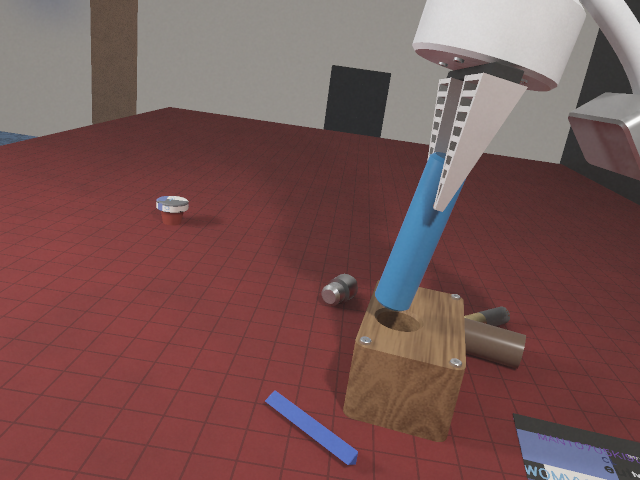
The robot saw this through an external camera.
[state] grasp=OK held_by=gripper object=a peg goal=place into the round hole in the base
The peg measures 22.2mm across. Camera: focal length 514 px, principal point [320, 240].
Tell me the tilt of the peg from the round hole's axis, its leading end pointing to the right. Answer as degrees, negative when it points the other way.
-10.1
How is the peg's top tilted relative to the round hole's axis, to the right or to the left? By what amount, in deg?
right, 10.1°
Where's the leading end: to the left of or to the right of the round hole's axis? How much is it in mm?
left, 6 mm
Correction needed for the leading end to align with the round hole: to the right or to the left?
right
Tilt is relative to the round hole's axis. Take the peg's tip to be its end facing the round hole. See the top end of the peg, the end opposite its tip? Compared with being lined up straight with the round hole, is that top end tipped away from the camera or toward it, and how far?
Toward the camera, 1.8 degrees.
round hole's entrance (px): [398, 319]
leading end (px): [391, 302]
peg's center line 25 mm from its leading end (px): [406, 266]
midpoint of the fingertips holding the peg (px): [431, 203]
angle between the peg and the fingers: 7.8°
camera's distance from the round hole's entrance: 31.9 cm
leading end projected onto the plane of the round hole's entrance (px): [388, 317]
